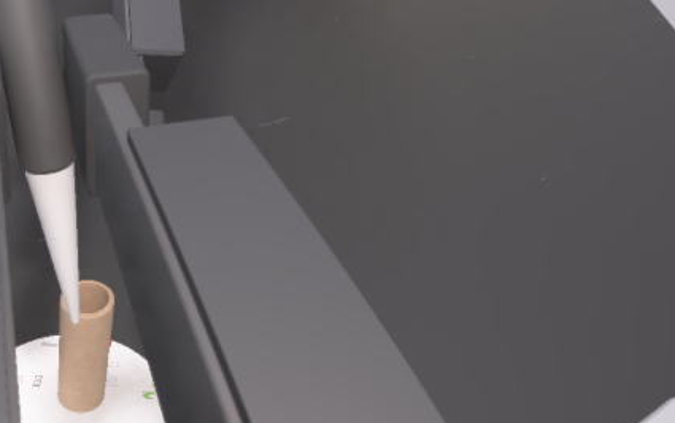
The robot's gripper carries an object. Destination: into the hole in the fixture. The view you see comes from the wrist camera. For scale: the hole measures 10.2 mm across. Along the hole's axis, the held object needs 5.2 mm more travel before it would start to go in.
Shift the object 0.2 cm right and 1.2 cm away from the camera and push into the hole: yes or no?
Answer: No. Swing the object's top 9.4 degrees right and 11.7 degrees toward the camera, pivoting on its tip. Then make that move, and slide it straight in.
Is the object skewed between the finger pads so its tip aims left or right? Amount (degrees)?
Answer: 6.3 degrees right
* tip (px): [75, 320]
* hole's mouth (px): [87, 297]
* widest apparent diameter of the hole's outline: 44 px
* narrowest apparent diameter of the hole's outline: 31 px
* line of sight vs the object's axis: 54.4 degrees
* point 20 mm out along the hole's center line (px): [90, 233]
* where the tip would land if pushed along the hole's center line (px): [74, 336]
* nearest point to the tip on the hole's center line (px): [88, 282]
